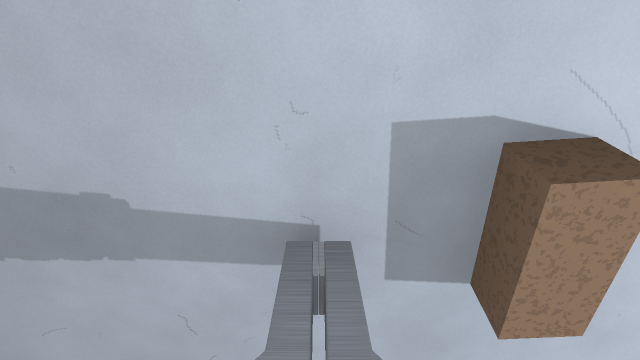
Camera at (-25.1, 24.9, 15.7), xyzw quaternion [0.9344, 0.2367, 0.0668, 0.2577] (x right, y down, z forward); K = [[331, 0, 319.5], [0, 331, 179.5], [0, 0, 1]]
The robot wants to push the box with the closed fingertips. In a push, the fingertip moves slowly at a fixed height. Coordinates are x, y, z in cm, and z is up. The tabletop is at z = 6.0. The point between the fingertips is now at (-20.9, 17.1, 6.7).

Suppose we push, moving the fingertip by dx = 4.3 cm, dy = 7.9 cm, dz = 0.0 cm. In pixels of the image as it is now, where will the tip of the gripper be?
(573, 138)

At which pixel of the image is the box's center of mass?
(544, 243)

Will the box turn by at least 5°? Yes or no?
Yes

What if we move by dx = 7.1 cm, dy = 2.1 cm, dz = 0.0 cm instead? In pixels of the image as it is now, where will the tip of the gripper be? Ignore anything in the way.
(502, 289)
